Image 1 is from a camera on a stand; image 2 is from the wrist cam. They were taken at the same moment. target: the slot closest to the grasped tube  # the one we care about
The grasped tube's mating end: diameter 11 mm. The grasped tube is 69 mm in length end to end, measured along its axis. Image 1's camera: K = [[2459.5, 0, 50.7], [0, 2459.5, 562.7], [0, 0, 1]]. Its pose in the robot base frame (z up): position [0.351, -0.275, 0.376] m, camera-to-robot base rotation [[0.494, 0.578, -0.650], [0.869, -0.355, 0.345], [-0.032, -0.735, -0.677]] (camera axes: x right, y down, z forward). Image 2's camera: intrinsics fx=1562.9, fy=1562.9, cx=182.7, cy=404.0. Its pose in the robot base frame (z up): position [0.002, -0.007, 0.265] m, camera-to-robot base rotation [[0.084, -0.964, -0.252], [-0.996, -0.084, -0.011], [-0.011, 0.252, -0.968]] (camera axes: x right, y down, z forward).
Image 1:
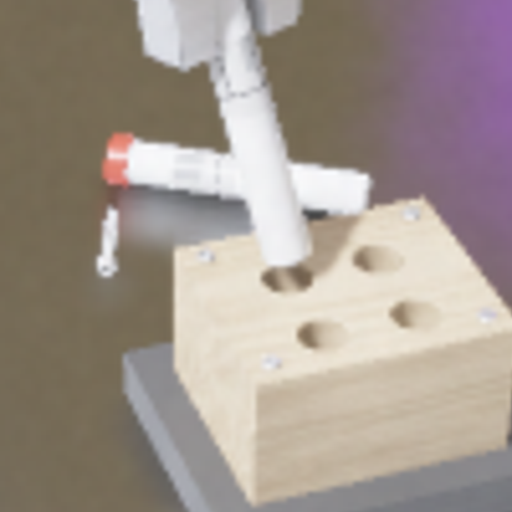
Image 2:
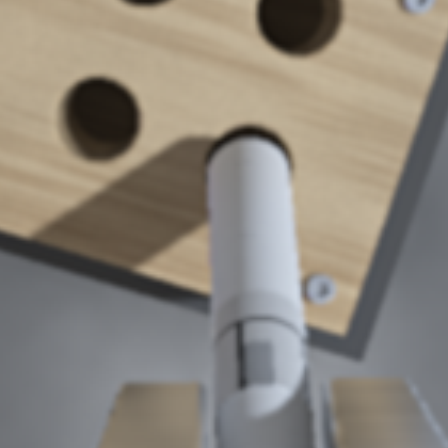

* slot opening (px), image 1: (287, 277)
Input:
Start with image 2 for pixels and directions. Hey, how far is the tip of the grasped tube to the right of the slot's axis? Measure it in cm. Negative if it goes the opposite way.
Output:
-0.02
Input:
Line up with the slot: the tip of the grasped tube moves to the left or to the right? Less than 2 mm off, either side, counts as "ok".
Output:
ok
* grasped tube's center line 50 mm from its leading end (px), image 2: (263, 415)
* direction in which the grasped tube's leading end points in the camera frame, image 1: [0.30, 0.90, 0.33]
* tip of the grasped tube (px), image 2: (248, 169)
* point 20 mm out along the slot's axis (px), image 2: (253, 184)
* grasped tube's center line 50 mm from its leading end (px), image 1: (229, 43)
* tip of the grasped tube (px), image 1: (289, 258)
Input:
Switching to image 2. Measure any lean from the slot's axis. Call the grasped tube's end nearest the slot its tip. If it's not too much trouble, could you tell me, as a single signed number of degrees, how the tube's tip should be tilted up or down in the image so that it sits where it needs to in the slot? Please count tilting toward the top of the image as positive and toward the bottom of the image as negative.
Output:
-27°
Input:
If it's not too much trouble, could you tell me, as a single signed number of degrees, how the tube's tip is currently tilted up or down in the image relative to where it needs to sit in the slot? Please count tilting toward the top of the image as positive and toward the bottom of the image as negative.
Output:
+27°
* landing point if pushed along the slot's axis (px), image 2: (246, 165)
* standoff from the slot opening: 0.52 cm
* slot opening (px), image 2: (248, 167)
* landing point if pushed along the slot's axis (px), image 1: (289, 277)
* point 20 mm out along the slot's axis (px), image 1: (290, 203)
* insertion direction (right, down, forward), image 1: [0.03, 0.74, 0.68]
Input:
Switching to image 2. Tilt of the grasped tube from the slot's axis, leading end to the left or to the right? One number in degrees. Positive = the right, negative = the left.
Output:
-1
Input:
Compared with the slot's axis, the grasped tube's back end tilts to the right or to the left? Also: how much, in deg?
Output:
right, 1°
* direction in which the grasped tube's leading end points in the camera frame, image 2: [0.00, -0.66, 0.75]
